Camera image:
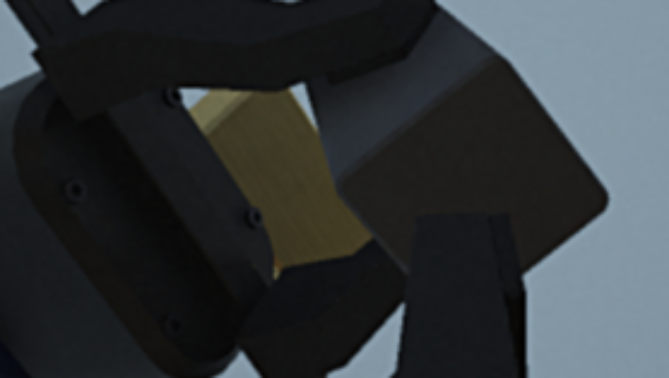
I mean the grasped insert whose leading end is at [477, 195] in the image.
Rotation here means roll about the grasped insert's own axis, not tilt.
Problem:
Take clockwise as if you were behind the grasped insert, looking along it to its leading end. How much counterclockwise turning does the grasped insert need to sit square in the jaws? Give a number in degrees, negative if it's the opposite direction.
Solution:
8.4
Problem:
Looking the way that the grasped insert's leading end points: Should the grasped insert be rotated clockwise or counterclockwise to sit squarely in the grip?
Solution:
Counterclockwise
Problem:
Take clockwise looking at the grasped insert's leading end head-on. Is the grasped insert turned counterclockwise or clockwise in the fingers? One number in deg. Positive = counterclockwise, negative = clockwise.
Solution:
8.4
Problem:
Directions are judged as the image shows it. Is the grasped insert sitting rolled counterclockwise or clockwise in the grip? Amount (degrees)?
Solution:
8.4 degrees counterclockwise
